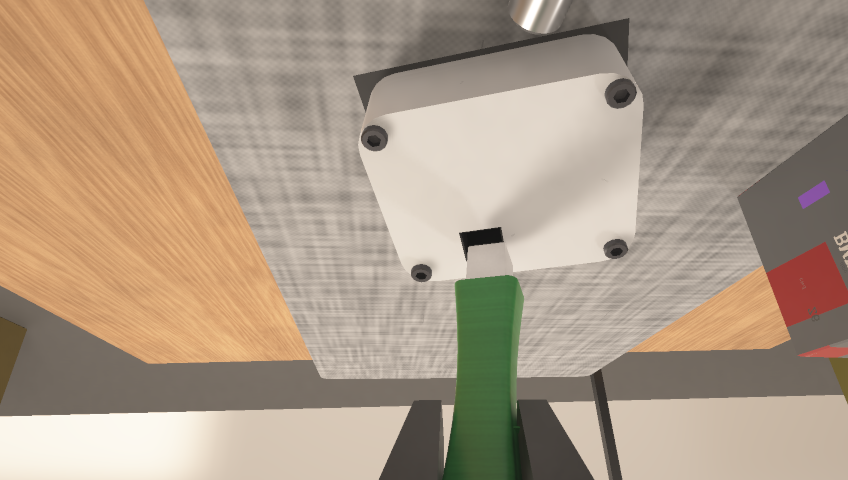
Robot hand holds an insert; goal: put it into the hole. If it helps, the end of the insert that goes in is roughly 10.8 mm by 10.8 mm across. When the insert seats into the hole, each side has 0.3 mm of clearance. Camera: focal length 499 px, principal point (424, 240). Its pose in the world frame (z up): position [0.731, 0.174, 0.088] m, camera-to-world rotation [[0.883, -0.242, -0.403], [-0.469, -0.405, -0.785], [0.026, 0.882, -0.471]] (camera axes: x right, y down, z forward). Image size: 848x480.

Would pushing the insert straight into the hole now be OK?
Not yet. Tilt the insert's back end 4° right and 8° closer to the camera, pivoting on its tip. Twist it 5° clockwise, as seen from its back end. Shift the insert 2.1 mm left. Then push it straight in.
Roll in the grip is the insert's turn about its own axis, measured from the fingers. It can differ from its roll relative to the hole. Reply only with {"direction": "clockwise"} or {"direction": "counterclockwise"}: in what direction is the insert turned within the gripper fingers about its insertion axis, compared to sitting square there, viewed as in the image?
{"direction": "counterclockwise"}
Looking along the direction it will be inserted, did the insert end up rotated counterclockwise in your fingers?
Yes
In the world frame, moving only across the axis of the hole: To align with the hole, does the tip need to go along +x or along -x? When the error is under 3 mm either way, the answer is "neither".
neither
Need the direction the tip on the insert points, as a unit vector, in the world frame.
[0.04, -0.21, -0.98]
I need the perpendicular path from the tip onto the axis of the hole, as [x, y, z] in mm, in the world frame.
[-2.1, 0.4, 0.0]
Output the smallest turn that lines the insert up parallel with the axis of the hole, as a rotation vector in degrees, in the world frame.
[-6, 7, -2]
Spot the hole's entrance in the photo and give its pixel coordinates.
(483, 244)
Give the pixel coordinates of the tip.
(490, 254)
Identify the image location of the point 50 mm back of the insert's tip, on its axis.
(485, 427)
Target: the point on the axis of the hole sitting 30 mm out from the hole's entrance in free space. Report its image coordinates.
(487, 325)
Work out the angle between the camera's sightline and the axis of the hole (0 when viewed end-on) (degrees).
44°
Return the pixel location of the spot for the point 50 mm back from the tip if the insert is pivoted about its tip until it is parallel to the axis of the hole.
(500, 414)
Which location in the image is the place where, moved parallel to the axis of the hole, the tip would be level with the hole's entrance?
(490, 243)
